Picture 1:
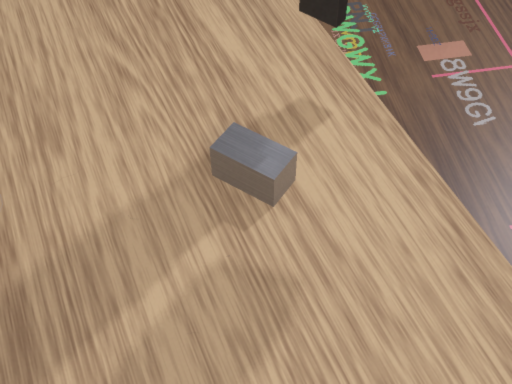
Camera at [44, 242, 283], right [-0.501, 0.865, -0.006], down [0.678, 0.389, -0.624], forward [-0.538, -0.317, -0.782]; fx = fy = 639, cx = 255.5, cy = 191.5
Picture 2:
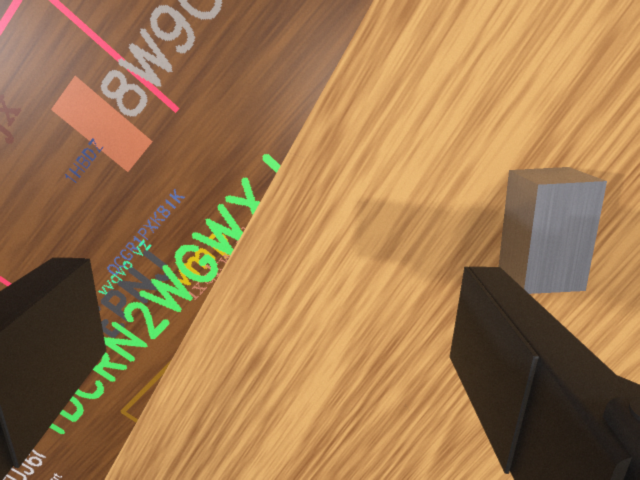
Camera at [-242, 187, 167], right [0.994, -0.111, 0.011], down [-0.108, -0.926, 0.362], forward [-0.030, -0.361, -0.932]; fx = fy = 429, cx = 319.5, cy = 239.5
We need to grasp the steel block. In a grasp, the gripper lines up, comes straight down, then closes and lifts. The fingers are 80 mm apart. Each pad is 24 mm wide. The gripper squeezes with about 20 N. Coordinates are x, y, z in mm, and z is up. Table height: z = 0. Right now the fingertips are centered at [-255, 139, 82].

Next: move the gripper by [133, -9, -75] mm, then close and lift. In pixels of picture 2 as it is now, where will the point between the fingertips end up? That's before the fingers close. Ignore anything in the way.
[638, 194]

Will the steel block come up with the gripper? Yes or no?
No

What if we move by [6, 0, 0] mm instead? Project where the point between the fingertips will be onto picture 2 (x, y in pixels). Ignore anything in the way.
[307, 307]

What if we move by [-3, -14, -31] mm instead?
[283, 298]
